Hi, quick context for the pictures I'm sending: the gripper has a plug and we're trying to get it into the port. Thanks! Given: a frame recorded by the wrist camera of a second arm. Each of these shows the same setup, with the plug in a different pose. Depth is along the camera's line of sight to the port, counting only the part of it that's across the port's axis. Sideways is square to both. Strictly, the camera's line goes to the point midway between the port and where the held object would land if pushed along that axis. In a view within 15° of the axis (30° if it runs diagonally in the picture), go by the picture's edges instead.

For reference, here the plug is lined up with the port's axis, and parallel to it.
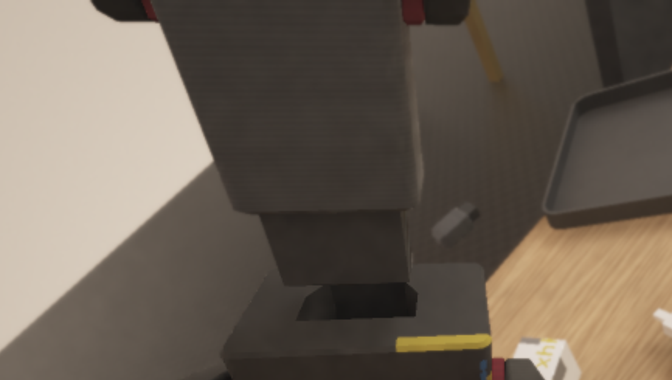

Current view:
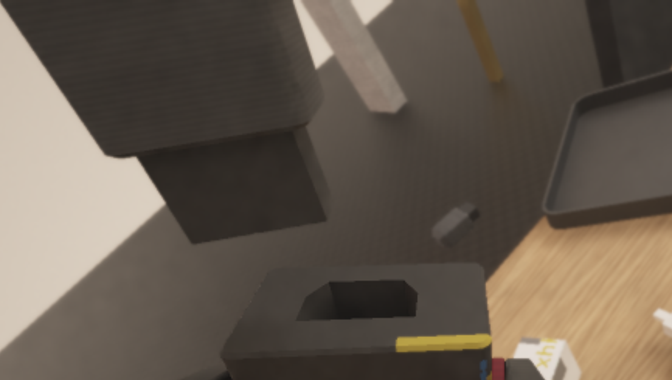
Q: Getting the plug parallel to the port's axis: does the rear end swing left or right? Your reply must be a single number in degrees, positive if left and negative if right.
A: -7
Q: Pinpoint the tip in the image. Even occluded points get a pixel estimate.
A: (270, 216)
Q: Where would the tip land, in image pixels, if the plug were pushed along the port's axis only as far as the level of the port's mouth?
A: (299, 300)

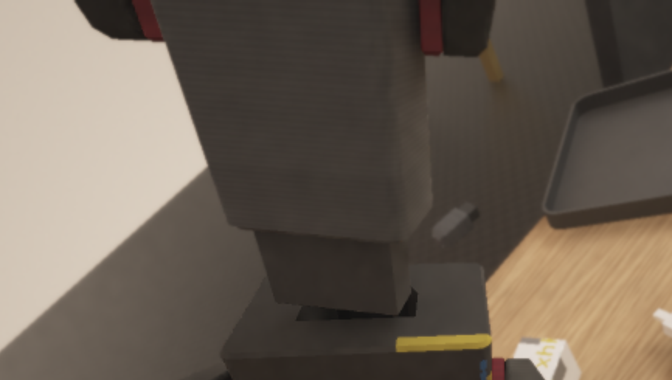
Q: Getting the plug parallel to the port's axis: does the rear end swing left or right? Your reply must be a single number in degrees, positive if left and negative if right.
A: 3
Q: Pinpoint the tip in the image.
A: (351, 291)
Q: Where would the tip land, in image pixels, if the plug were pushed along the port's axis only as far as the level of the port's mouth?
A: (356, 312)

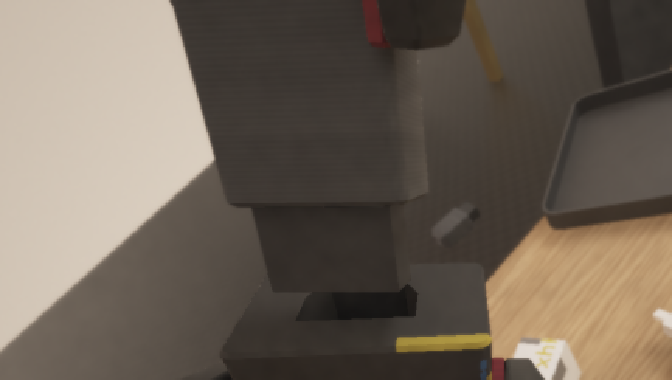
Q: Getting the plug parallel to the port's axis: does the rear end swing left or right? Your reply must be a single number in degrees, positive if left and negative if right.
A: 4
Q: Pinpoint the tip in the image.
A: (350, 282)
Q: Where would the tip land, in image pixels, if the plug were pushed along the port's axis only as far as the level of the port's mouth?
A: (357, 313)

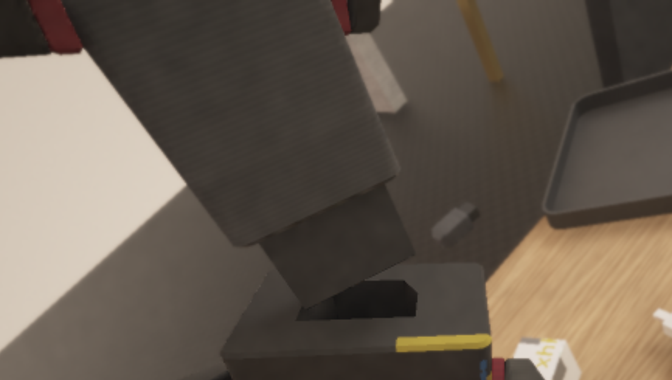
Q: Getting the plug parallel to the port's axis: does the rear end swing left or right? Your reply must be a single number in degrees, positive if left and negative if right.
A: -16
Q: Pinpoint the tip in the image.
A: (354, 269)
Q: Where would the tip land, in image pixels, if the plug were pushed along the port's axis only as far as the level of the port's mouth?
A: (361, 298)

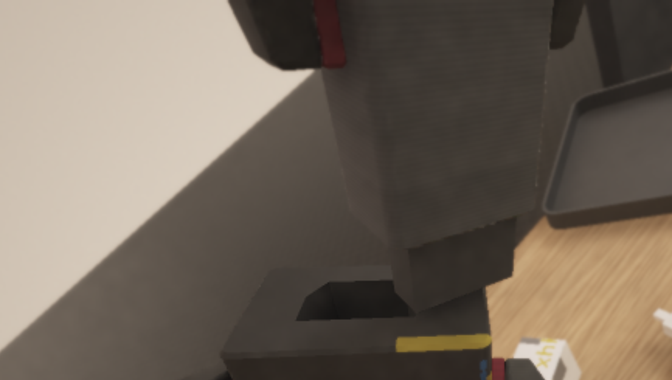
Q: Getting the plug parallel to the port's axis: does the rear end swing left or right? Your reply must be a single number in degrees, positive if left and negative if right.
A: 0
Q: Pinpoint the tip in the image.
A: (448, 278)
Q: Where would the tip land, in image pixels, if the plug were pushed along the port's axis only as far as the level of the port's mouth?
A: (449, 294)

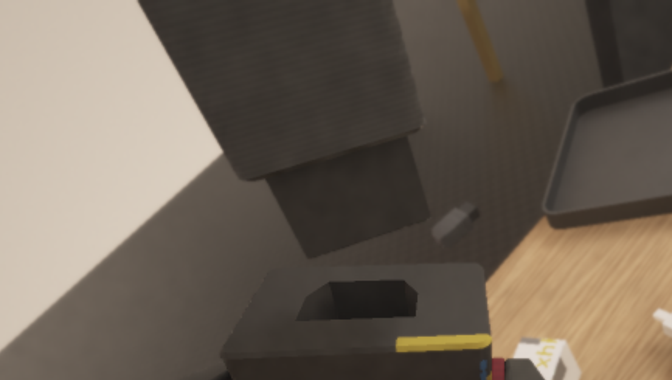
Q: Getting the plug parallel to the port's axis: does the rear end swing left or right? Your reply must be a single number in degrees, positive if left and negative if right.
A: -11
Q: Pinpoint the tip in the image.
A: (365, 225)
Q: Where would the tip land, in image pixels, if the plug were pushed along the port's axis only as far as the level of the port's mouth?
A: (379, 294)

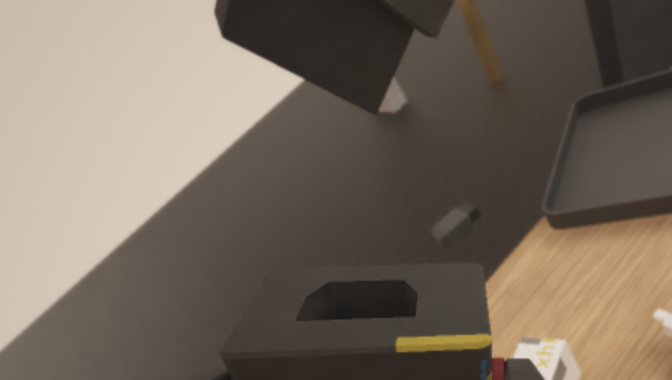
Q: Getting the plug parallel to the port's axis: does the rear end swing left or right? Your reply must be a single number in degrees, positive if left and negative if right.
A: 32
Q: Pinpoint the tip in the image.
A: (298, 61)
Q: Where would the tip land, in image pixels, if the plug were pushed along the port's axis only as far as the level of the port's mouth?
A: (351, 282)
